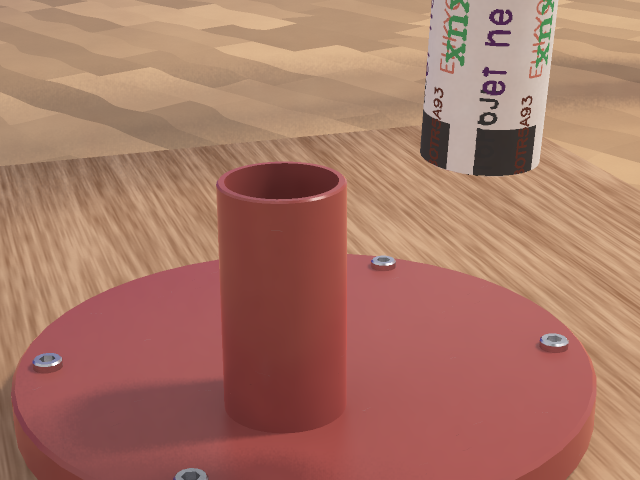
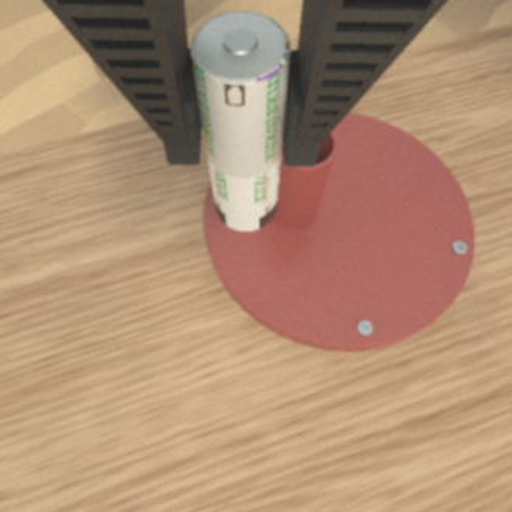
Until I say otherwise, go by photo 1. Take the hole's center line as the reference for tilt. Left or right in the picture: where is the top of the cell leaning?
Right

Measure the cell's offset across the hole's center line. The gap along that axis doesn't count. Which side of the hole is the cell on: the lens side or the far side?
the lens side

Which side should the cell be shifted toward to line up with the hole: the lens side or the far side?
the far side

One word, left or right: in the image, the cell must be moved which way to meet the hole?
left

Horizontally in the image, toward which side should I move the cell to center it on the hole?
The left.

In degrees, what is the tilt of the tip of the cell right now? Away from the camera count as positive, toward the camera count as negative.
+2°

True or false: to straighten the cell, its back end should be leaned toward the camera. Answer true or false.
false
